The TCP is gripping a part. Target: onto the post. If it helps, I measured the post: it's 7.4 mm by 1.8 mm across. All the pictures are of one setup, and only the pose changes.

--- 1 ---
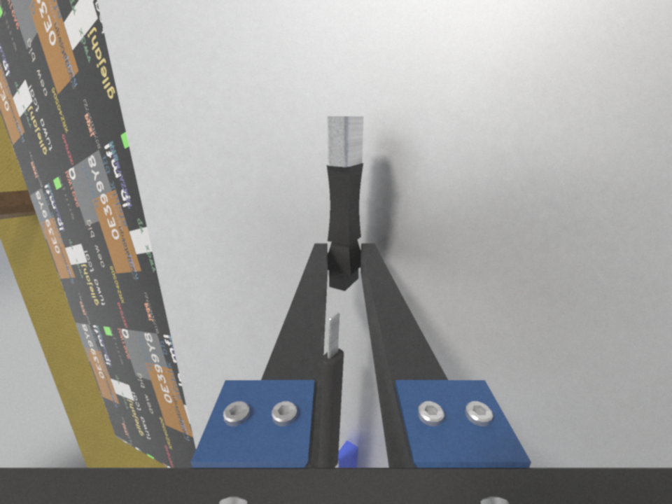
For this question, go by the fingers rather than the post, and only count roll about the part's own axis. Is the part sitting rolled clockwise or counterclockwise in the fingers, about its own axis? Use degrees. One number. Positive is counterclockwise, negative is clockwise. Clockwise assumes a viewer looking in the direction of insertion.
-29
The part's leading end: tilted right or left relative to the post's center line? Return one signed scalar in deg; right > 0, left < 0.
2
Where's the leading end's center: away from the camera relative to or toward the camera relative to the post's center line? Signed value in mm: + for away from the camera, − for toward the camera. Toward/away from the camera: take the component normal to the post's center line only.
8
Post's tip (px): [334, 315]
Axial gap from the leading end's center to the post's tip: 12 mm

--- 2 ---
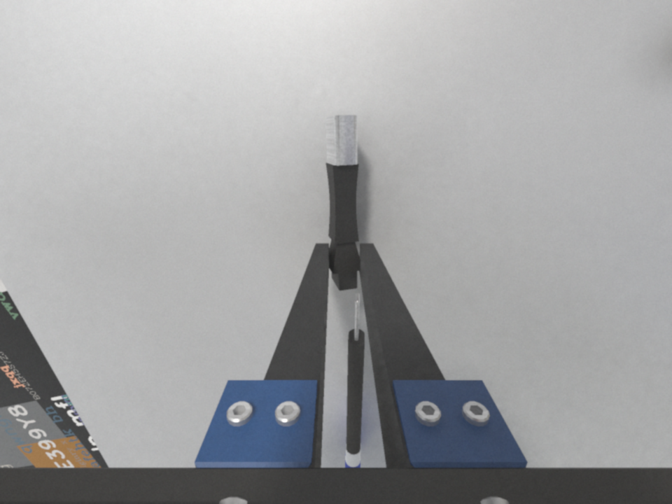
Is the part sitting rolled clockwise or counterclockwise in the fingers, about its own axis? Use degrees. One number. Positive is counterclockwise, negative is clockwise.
15
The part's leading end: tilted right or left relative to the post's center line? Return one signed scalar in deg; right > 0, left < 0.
2
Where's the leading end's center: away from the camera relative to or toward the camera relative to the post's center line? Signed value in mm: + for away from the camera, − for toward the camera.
8
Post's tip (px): [357, 296]
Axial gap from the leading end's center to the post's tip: 2 mm

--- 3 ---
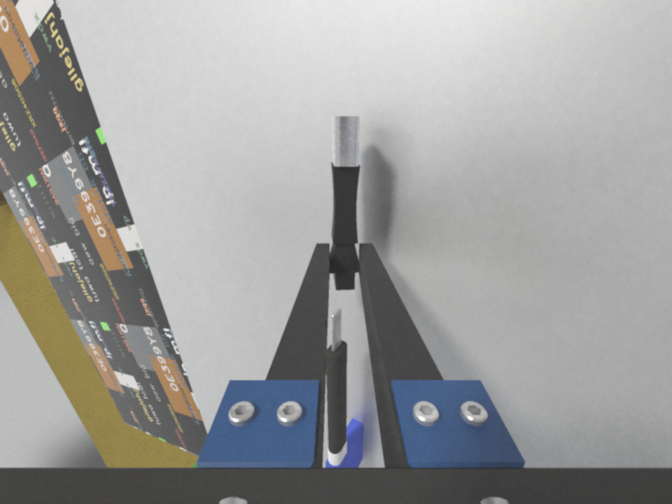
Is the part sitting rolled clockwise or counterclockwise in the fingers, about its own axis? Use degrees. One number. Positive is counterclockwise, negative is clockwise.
4
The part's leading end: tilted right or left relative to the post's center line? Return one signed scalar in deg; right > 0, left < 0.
0
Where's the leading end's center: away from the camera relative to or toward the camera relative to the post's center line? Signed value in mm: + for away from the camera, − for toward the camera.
4
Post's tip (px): [336, 311]
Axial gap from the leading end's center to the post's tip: 13 mm

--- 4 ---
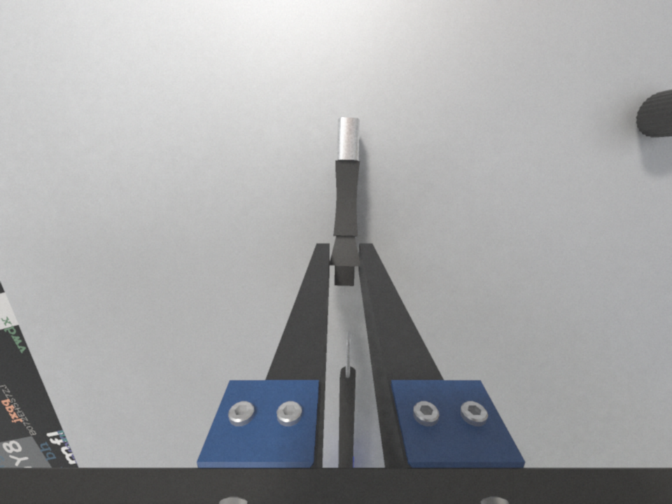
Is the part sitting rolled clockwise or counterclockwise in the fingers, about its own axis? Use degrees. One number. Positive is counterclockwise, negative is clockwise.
0
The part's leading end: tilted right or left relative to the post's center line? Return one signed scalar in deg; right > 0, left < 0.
0
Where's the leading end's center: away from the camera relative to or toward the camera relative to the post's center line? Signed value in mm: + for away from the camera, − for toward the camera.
0
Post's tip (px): [348, 334]
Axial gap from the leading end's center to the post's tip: 25 mm

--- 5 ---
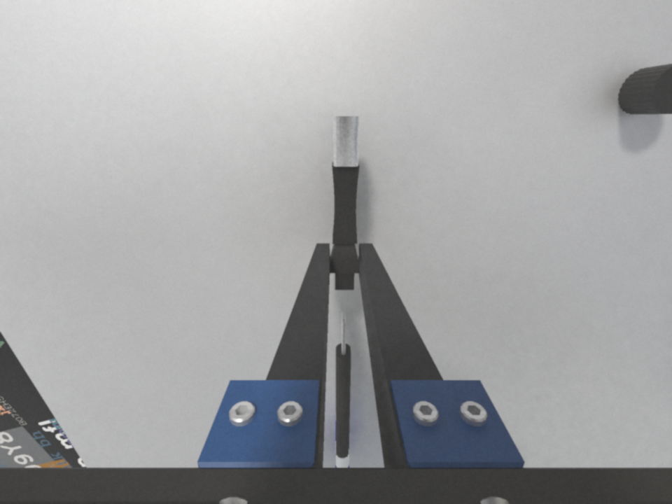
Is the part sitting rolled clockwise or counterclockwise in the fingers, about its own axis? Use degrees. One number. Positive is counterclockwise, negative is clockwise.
0
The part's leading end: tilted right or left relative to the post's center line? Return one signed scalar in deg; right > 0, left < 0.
0
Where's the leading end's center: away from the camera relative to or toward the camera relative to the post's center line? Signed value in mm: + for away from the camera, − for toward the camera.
0
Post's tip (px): [343, 315]
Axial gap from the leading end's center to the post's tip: 17 mm
